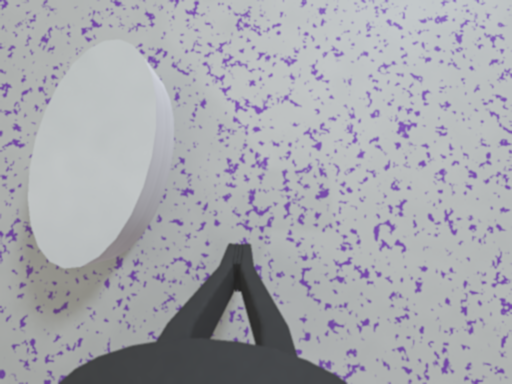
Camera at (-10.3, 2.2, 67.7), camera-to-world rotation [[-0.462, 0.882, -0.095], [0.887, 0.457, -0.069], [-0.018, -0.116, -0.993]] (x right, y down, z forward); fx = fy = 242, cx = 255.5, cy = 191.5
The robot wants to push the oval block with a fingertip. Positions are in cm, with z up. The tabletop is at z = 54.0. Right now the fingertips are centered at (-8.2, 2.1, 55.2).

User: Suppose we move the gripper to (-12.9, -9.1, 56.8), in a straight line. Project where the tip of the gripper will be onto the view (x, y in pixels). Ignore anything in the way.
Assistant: (81, 65)

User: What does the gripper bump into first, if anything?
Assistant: The oval block

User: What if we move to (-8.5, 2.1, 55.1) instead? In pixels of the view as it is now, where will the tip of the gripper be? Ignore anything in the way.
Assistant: (243, 250)

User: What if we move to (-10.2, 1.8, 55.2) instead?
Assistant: (254, 218)

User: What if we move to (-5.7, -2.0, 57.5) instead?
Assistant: (119, 273)
